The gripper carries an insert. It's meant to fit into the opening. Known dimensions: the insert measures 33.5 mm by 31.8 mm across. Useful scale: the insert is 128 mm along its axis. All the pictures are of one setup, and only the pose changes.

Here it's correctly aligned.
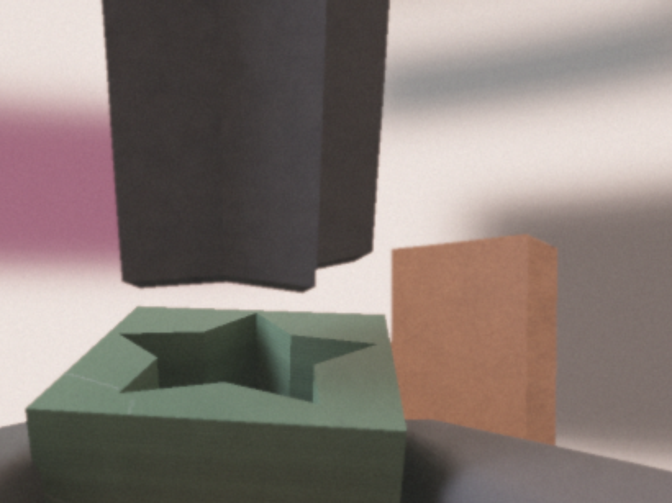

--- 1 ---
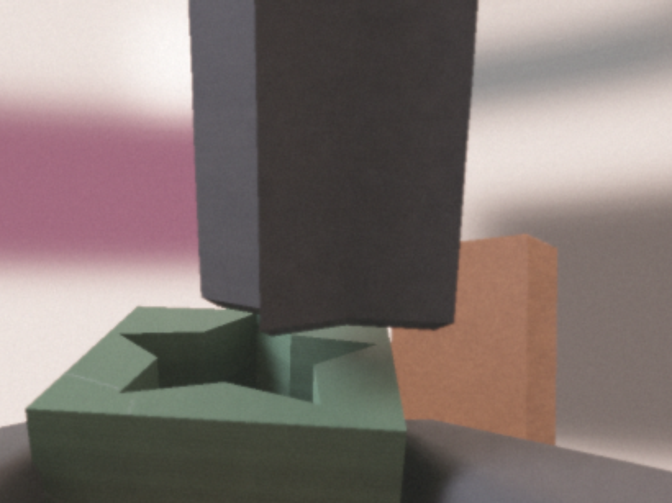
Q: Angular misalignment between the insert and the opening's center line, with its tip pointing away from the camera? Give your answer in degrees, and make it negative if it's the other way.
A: -3.6

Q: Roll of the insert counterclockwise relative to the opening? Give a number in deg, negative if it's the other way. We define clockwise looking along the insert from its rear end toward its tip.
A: 11.4

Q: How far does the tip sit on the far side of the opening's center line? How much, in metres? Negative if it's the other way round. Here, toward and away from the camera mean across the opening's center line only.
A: -0.0001

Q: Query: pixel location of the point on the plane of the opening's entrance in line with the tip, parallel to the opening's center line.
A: (331, 354)

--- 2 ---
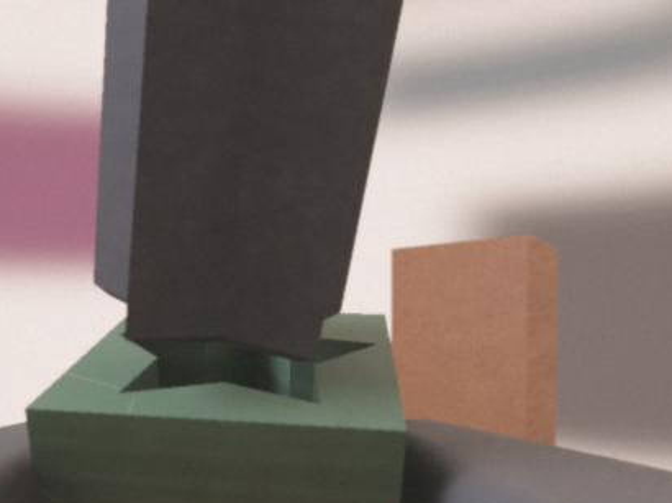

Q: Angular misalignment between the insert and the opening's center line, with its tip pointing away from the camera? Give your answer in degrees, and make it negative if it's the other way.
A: 1.6

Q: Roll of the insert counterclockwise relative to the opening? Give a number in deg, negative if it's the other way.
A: 11.0

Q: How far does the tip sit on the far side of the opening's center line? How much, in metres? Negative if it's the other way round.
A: -0.0009

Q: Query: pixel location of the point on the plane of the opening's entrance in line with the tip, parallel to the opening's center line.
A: (219, 355)

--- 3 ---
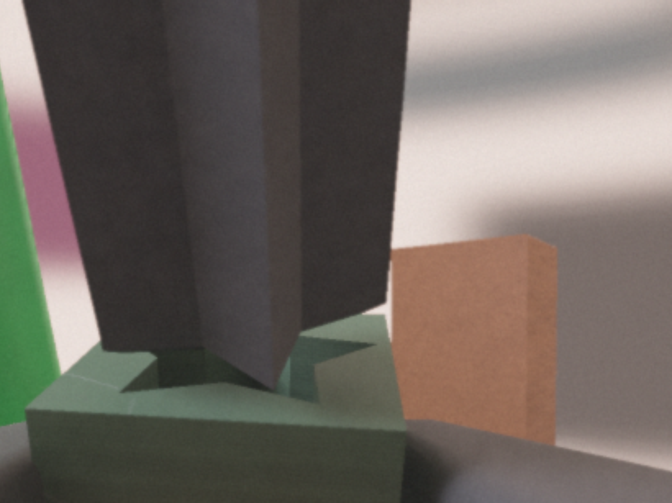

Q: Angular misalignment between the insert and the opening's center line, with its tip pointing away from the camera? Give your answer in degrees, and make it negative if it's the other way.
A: 16.0

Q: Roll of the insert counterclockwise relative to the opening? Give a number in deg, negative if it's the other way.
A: -16.3

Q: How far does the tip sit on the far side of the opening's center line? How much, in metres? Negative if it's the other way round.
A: -0.0037

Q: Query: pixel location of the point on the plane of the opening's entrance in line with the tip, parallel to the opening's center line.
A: (239, 362)

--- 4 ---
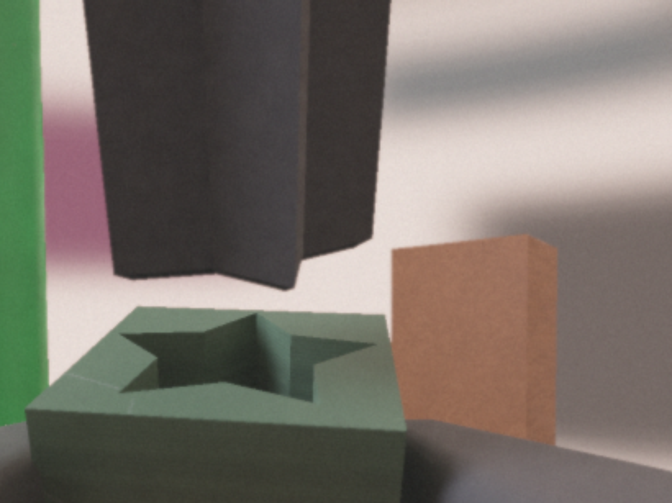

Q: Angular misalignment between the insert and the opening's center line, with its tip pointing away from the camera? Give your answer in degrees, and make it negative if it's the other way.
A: 6.7

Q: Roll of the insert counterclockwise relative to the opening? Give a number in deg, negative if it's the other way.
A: -6.2

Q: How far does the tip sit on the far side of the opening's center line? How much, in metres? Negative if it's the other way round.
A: 0.0025

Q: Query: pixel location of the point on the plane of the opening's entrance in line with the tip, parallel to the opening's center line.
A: (236, 346)

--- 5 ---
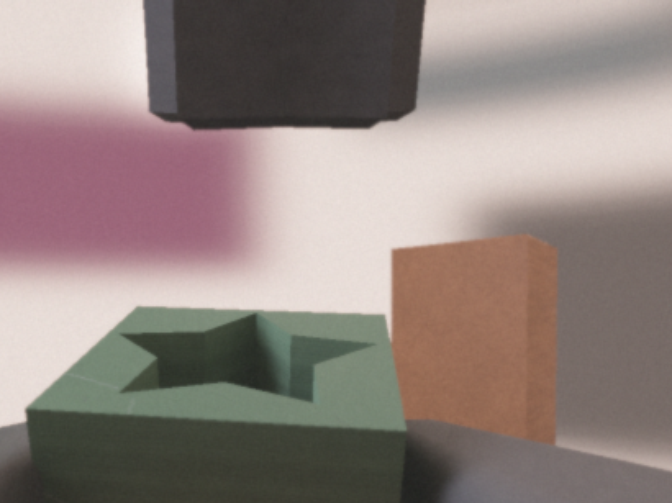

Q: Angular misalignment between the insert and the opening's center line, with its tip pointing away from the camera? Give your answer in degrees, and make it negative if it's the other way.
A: 2.3

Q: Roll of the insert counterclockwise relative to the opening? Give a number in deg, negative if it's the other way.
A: 5.5

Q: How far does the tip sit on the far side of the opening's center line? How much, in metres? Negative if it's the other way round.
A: 0.0027

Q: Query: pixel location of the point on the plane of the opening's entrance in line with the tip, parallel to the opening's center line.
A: (277, 346)

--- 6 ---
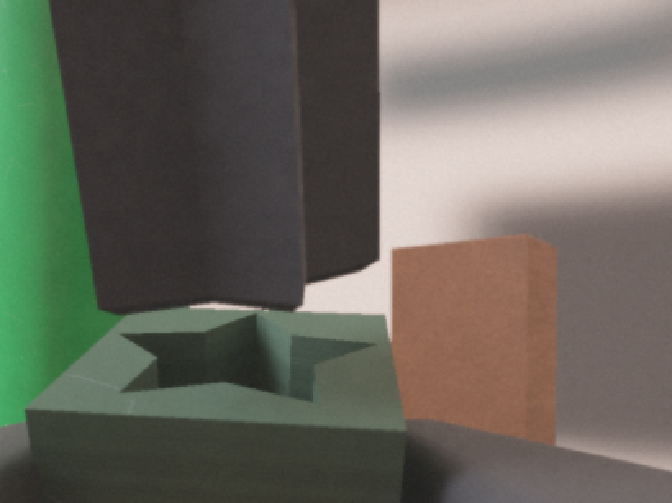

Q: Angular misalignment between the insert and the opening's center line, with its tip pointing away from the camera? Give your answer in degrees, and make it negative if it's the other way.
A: -0.7

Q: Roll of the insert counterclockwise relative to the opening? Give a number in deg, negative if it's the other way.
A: -4.0

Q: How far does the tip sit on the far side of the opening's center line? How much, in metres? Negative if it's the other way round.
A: -0.0065

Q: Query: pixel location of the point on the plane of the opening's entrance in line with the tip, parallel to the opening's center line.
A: (232, 370)

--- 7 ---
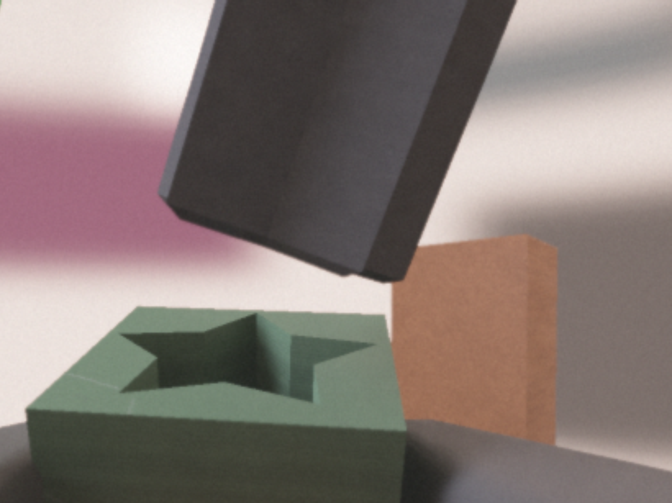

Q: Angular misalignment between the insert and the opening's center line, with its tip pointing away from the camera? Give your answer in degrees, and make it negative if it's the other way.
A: -7.0

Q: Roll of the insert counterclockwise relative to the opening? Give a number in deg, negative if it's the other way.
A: -0.9

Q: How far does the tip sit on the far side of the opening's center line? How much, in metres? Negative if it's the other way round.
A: -0.0022

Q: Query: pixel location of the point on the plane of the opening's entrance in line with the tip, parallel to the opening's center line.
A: (270, 358)
